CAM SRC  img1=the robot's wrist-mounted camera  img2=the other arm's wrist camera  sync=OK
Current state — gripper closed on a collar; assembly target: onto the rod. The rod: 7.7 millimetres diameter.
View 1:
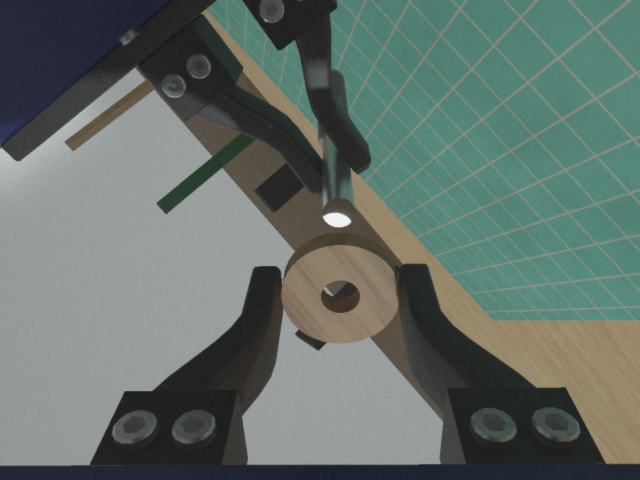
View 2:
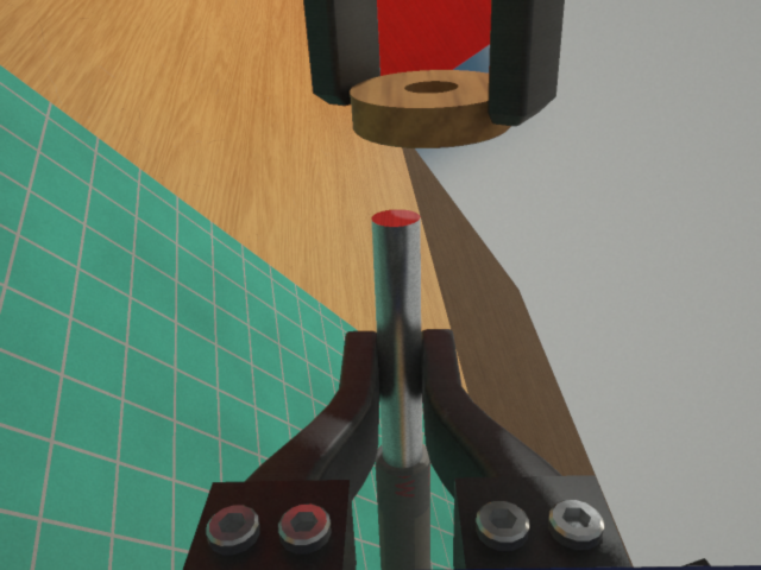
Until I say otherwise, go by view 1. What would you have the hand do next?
Tilt the collar's rear end 3 degrees to the far side, pivoting on its leading end. Shift the collar 0.6 mm right and 10.9 mm to the near side. Then guide it straight on.
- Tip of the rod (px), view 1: (339, 212)
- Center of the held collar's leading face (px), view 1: (340, 281)
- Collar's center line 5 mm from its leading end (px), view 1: (340, 294)
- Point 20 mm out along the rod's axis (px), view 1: (341, 260)
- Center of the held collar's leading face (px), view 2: (431, 124)
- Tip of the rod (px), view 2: (395, 217)
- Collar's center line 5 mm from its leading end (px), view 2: (431, 92)
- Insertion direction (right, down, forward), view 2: [0.04, 0.89, 0.45]
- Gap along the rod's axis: 12.3 mm
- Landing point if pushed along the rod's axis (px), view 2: (431, 197)
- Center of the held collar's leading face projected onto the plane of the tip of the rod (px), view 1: (338, 252)

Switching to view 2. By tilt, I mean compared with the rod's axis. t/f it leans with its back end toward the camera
true

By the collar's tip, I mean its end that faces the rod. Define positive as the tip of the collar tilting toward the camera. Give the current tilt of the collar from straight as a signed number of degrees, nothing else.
-3
